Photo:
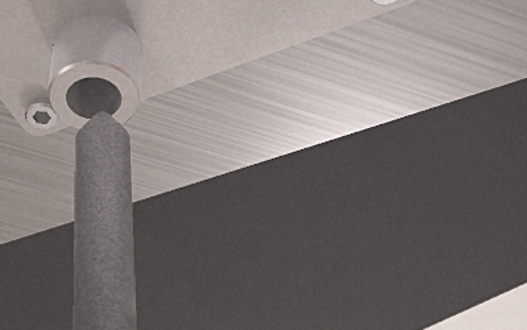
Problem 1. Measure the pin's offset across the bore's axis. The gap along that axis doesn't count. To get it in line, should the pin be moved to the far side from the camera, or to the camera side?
To the far side from the camera, 2 mm.
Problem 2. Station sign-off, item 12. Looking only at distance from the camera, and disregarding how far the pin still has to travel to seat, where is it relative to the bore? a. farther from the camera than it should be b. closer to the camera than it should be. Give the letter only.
b
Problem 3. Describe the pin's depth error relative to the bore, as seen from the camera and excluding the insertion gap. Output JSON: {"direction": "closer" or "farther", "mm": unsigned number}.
{"direction": "closer", "mm": 2}
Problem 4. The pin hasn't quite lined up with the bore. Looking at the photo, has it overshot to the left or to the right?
It has overshot to the right.
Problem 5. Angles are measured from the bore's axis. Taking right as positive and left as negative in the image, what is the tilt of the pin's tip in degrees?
-3.2°
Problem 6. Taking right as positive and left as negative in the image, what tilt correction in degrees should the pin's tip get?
3.2°
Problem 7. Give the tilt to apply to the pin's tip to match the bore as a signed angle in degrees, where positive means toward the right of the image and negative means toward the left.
+3.2°
